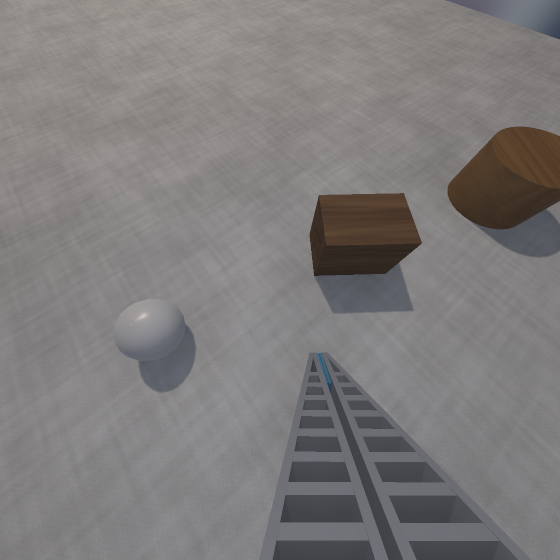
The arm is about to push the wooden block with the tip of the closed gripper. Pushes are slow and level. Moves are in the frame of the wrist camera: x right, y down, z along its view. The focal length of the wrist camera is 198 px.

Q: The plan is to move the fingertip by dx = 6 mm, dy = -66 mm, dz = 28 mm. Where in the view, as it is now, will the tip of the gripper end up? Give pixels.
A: (319, 253)

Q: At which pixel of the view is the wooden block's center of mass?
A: (355, 237)

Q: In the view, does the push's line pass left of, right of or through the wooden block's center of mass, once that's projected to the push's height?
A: Left of it

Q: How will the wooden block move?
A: It slides, and turns clockwise by about 20° (seen from above).
